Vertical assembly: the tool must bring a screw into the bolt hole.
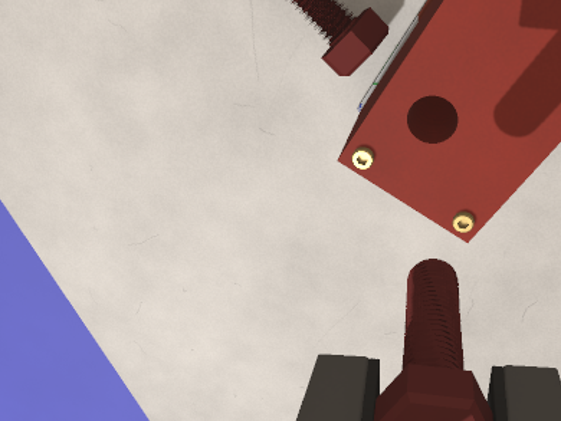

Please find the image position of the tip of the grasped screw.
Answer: (432, 279)

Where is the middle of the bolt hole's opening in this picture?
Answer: (432, 120)

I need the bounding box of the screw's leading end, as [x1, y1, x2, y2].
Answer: [408, 258, 457, 300]

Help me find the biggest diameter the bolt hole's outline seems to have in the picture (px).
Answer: 51 px

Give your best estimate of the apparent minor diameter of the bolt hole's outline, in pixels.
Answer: 48 px

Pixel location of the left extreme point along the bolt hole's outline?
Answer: (407, 115)

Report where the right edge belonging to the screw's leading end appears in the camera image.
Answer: (456, 284)

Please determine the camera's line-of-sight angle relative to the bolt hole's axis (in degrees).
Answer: 25 deg

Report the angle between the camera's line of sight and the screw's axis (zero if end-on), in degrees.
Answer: 29 deg

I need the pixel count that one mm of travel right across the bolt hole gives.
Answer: 3.8

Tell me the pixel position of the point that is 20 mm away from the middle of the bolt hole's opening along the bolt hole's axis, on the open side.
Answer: (422, 155)

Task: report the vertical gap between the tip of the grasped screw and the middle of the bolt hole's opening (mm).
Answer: 39.9 mm

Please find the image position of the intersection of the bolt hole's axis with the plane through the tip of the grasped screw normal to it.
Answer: (411, 196)

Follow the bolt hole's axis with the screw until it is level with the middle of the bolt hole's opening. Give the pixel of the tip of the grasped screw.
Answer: (448, 195)

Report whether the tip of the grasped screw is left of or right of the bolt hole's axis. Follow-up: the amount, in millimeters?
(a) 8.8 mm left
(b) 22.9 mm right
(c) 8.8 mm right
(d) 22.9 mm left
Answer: c

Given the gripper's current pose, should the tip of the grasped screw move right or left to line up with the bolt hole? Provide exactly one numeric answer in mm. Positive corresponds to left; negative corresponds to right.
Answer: 8.8

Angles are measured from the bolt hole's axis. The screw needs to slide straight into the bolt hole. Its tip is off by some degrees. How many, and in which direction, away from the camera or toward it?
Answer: 9 degrees, away from the camera.

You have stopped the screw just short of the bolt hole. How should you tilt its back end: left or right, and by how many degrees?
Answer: Left, 5°

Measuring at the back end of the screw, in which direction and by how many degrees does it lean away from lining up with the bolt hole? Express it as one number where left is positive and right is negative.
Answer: -5°

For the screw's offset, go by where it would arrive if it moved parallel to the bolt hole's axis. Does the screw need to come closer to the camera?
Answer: Yes.

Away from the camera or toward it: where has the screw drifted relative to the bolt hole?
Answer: Away from it
